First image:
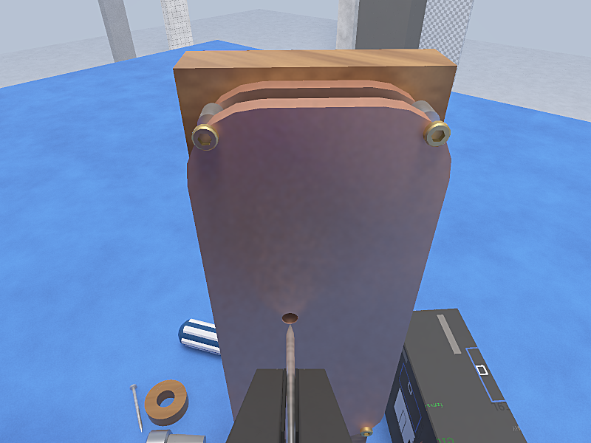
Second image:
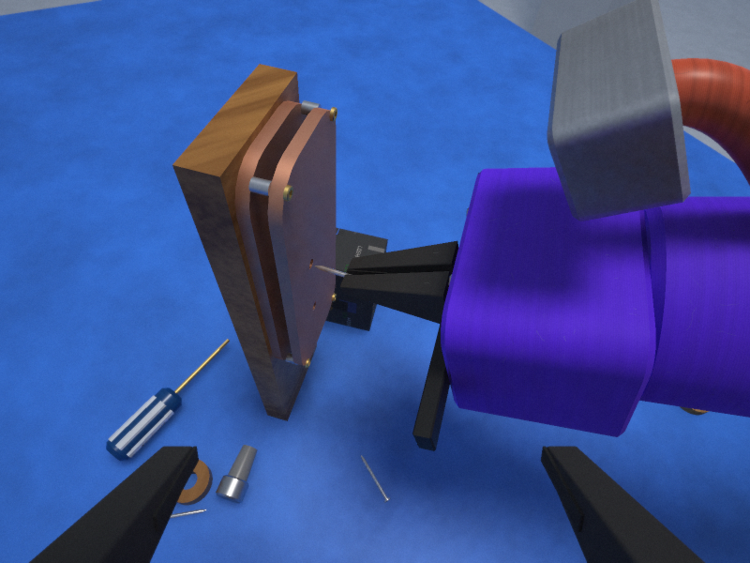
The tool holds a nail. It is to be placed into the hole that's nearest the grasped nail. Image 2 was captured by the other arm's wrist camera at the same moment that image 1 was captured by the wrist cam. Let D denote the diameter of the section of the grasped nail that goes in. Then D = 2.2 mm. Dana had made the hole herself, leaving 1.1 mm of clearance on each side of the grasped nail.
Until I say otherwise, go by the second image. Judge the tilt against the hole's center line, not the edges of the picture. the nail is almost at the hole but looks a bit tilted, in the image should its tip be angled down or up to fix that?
its tip should be angled down.

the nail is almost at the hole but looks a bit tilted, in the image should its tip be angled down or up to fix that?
its tip should be angled down.

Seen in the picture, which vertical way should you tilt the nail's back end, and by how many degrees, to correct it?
Up, 2°

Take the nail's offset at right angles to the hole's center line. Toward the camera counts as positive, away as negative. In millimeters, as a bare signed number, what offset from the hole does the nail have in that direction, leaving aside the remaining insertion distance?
-0.8
